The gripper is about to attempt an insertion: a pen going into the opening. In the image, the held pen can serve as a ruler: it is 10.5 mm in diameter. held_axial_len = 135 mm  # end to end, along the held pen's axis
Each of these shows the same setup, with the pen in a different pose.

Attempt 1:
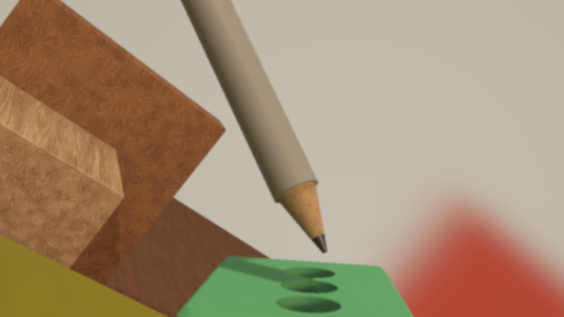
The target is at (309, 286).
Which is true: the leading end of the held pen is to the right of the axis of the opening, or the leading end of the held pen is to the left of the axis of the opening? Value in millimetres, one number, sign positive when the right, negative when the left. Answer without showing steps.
2.9

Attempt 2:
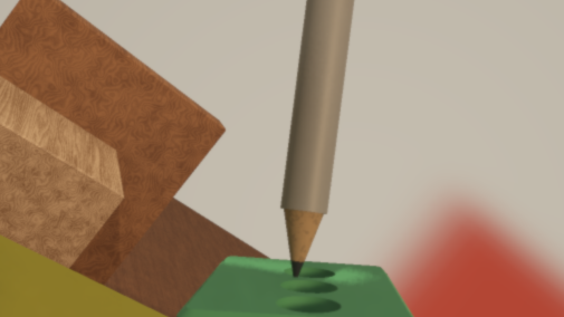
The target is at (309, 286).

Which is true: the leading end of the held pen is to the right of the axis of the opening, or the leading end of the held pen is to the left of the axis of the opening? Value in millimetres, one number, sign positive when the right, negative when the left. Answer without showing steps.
-3.2

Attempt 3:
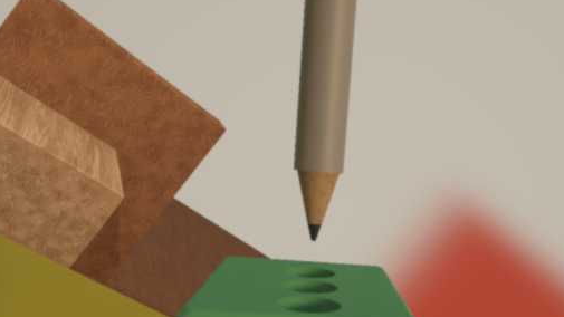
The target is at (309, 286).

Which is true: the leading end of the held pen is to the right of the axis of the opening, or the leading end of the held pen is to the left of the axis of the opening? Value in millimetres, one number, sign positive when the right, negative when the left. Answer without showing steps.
0.2

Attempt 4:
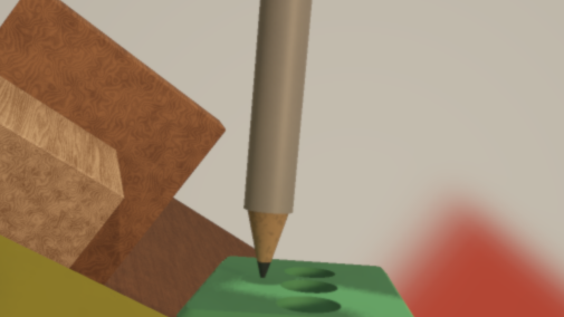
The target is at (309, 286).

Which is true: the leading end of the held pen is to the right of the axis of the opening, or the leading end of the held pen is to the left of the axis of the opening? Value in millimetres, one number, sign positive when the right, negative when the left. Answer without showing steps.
-10.2

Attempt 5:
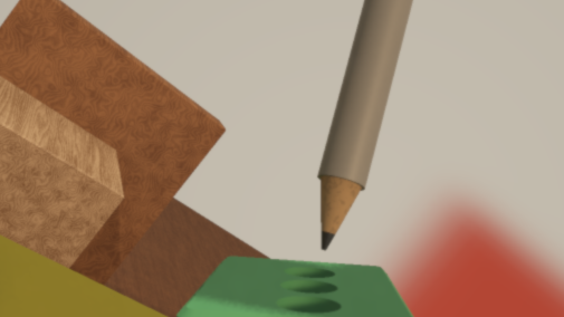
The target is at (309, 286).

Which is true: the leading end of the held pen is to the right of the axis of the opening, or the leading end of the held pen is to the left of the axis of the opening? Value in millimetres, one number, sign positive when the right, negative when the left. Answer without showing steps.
2.5

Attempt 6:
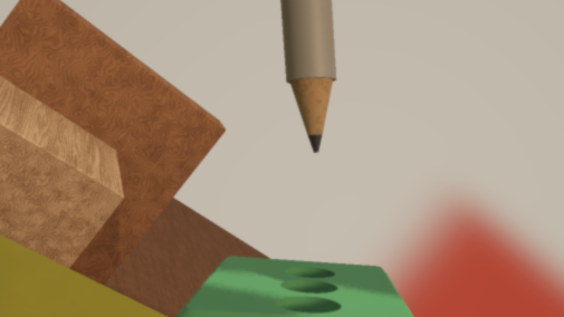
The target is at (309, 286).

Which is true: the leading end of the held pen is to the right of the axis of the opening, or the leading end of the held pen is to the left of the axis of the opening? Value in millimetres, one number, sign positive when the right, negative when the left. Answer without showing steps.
-0.6

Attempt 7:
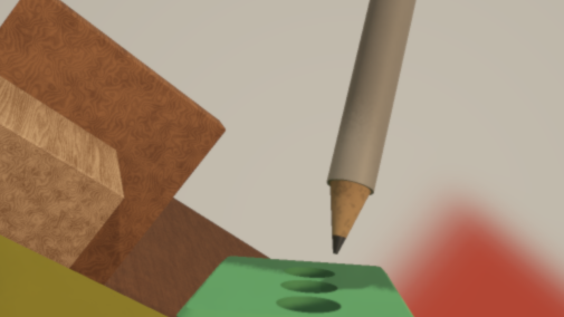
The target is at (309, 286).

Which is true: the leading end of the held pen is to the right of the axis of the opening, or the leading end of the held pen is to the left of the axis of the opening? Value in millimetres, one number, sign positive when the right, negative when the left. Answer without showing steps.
5.0

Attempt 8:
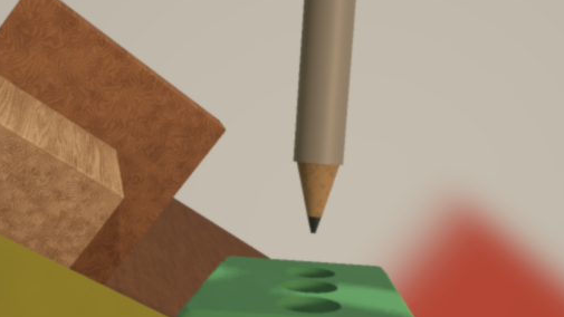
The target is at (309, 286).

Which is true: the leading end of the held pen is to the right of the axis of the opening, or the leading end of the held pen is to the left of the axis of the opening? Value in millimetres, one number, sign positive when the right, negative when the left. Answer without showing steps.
0.0
